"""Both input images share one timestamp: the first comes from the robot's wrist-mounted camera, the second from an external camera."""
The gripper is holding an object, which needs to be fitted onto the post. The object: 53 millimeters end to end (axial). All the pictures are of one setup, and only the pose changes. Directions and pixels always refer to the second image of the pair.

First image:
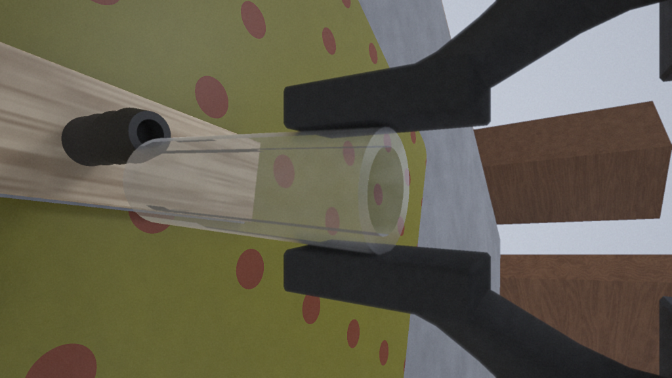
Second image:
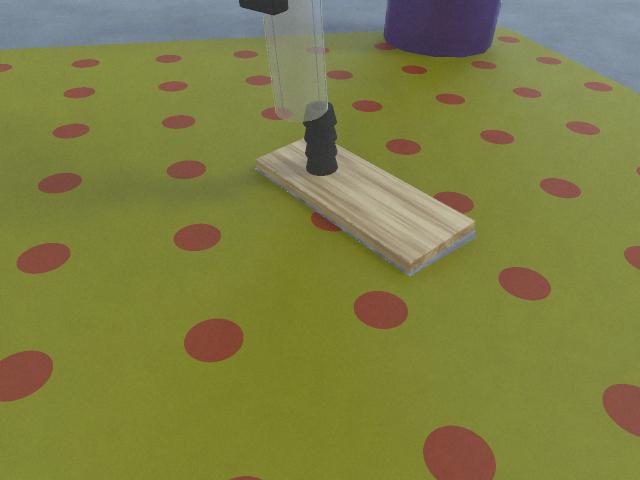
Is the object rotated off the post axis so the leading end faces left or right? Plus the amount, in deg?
Right, 2°

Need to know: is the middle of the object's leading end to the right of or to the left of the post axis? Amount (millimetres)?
Left, 6.4 mm

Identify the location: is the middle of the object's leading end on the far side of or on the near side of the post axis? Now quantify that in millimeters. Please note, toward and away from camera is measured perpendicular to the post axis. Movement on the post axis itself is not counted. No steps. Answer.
Near side, 8.4 mm
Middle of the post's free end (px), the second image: (319, 106)

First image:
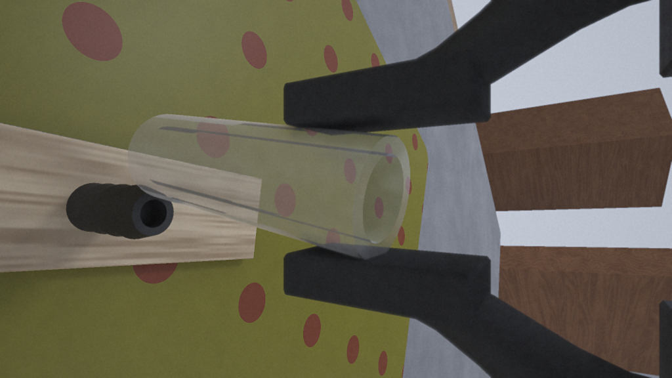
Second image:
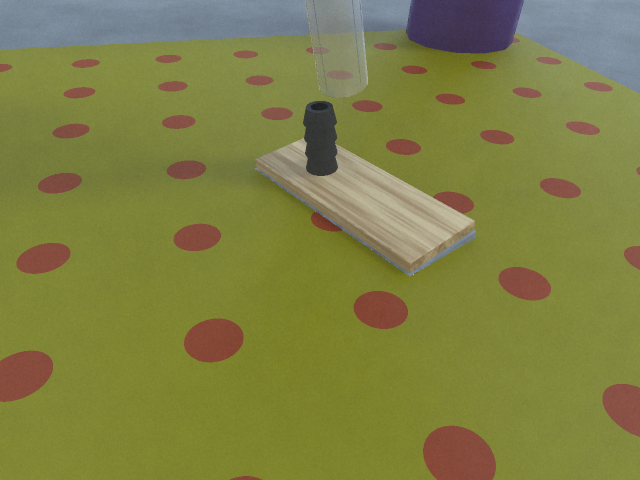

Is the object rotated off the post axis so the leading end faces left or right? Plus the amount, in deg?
Right, 6°

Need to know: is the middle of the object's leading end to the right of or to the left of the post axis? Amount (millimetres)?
Right, 9.3 mm

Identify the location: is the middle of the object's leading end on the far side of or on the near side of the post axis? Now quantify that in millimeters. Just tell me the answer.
Far side, 8.9 mm
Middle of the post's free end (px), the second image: (319, 106)

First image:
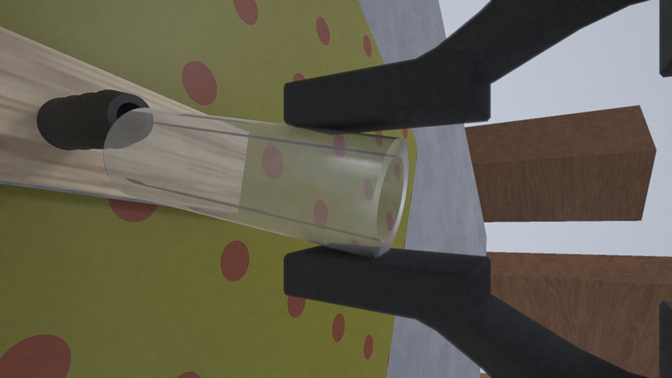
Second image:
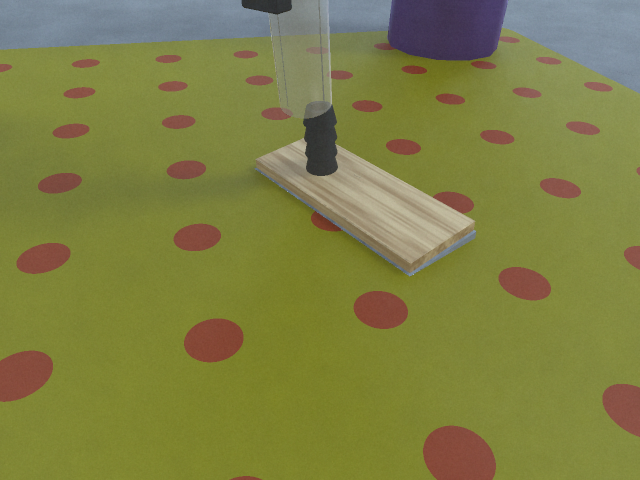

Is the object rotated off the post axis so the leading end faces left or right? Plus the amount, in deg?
Right, 1°

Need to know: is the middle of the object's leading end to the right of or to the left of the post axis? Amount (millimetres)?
Left, 4.7 mm

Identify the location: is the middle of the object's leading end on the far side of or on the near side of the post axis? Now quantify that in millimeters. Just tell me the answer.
Near side, 5.8 mm
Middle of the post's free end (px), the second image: (319, 106)

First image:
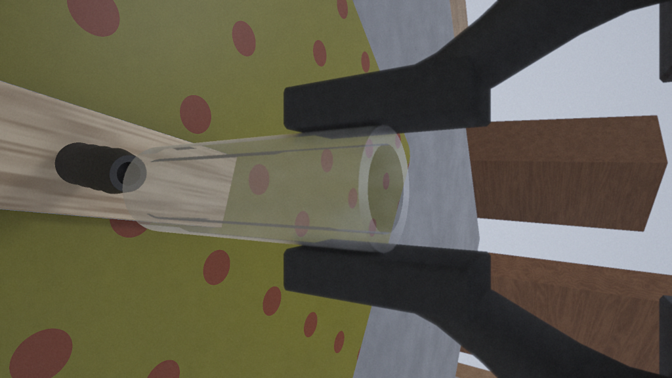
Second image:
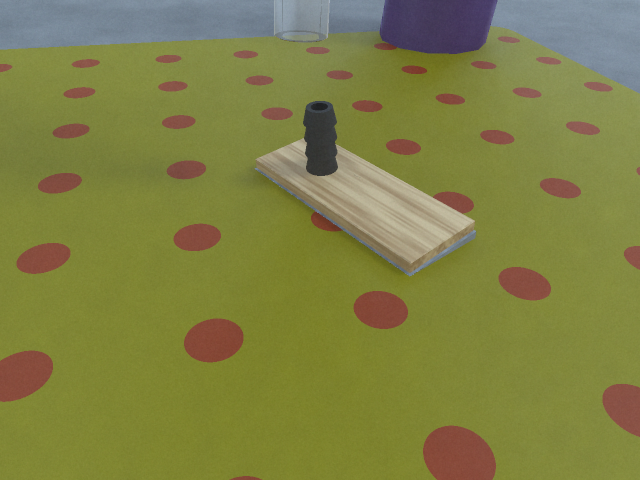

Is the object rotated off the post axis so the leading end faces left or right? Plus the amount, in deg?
Left, 5°

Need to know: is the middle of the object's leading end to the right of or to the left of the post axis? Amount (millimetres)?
Left, 5.2 mm

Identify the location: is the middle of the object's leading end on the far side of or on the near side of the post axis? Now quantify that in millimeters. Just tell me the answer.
Far side, 3.9 mm
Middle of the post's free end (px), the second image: (319, 106)

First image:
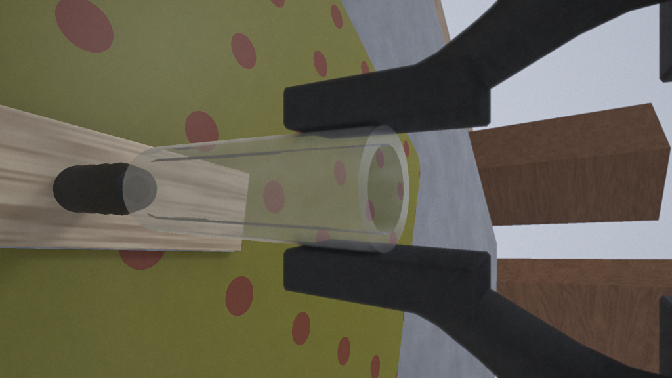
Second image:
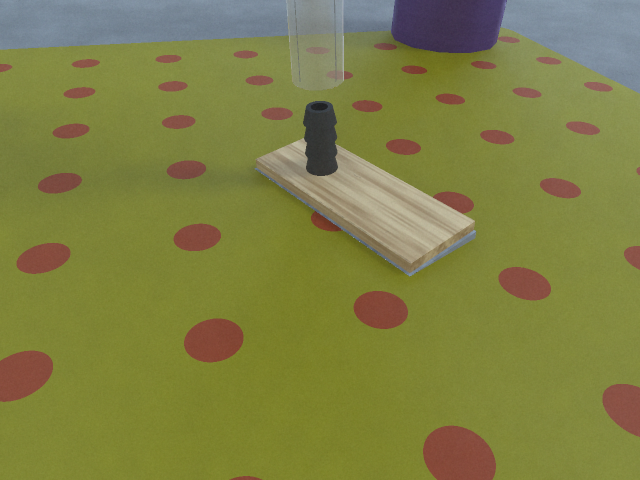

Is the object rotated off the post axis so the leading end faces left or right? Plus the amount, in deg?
0°

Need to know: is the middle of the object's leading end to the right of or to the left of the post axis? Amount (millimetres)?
0.0 mm

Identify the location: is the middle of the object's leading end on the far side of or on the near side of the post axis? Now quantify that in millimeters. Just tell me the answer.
0.0 mm
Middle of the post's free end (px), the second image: (319, 106)

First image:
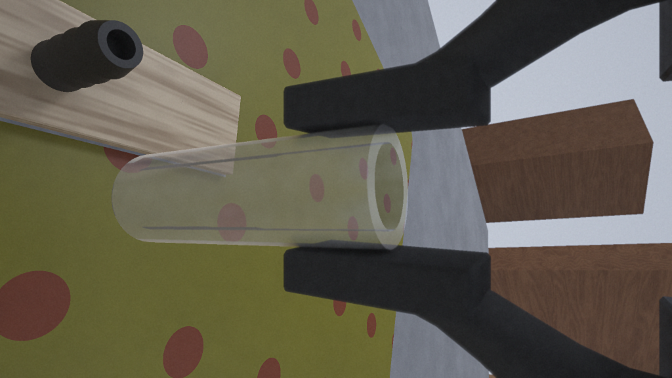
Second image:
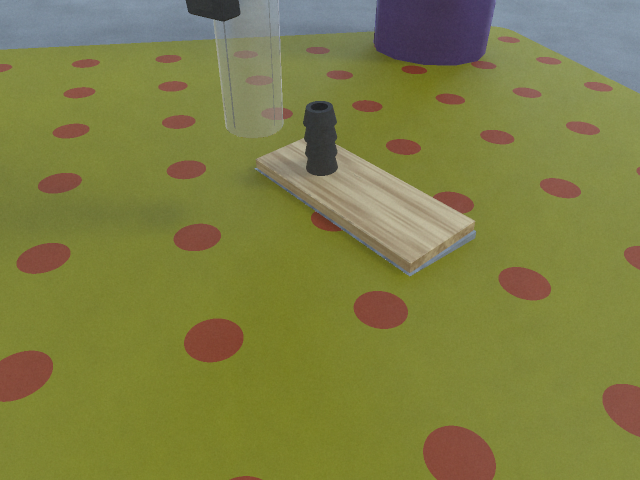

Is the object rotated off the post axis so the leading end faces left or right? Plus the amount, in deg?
Left, 3°

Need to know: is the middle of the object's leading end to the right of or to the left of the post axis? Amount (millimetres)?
Left, 22.7 mm

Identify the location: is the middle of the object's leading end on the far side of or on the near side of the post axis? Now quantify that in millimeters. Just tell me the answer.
Near side, 25.0 mm
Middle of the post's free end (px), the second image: (319, 106)
